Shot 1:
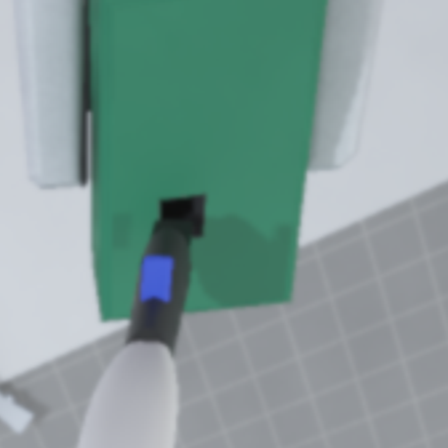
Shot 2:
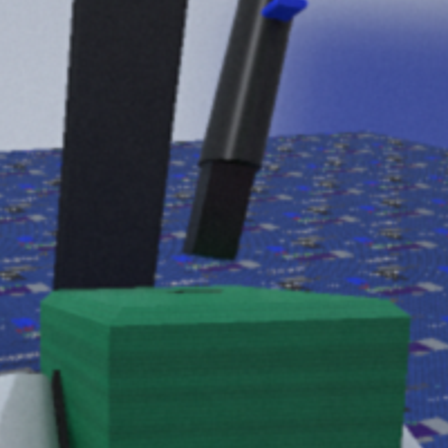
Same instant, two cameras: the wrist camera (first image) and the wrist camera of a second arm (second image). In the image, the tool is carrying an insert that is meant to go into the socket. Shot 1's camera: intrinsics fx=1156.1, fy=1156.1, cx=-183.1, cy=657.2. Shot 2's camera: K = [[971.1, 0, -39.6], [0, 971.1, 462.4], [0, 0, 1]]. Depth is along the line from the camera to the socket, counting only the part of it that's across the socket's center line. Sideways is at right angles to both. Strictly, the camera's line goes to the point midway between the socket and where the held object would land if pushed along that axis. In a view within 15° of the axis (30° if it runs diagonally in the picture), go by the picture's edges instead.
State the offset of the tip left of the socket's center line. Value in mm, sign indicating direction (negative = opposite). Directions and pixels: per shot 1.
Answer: 1.3

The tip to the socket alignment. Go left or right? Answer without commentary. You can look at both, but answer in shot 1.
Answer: right

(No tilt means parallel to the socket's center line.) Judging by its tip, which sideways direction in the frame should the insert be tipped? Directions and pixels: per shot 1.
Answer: Left

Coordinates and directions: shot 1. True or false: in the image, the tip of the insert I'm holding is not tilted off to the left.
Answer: True

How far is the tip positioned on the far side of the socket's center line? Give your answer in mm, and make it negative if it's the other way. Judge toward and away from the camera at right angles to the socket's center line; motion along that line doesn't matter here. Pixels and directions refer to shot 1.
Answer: 0.2

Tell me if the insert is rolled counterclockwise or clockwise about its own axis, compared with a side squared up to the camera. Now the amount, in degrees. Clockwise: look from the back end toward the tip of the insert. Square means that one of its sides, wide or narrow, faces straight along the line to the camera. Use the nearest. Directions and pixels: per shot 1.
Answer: 6.4° counterclockwise
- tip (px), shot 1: (172, 237)
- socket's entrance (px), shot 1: (181, 218)
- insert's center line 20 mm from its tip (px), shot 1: (151, 340)
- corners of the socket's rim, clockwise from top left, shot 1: (160, 200), (204, 195), (202, 236), (158, 241)
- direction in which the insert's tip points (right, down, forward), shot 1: [0.30, -0.71, 0.64]
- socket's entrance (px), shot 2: (195, 291)
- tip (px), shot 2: (207, 257)
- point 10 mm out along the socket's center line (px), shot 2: (198, 174)
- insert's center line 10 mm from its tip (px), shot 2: (234, 141)
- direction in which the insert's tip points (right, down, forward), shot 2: [-0.18, 0.96, 0.19]
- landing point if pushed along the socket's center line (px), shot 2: (207, 290)
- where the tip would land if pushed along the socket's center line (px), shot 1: (169, 225)
